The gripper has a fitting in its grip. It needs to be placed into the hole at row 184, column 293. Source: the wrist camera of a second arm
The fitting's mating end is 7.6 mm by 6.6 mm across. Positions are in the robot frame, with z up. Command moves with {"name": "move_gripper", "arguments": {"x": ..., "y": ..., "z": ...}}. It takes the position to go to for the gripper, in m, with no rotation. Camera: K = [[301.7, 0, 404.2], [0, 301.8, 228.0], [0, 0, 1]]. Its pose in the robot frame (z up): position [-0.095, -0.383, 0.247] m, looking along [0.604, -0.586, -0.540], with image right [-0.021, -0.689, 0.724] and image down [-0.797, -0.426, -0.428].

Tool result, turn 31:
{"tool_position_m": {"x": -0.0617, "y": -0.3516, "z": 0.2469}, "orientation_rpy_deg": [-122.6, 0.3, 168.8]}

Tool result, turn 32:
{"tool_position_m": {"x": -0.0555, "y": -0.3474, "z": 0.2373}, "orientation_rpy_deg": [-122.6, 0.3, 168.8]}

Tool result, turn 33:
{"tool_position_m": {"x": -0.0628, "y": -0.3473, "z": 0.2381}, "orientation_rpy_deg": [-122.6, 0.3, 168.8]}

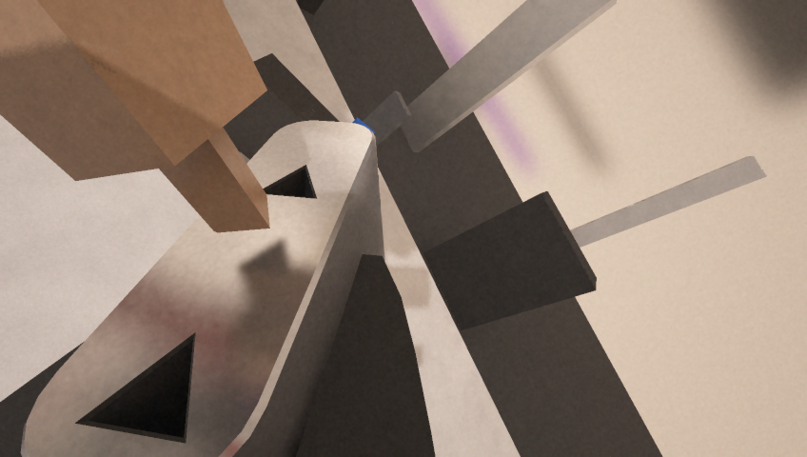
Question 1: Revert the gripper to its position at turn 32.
{"name": "move_gripper", "arguments": {"x": -0.0555, "y": -0.3474, "z": 0.2373}}
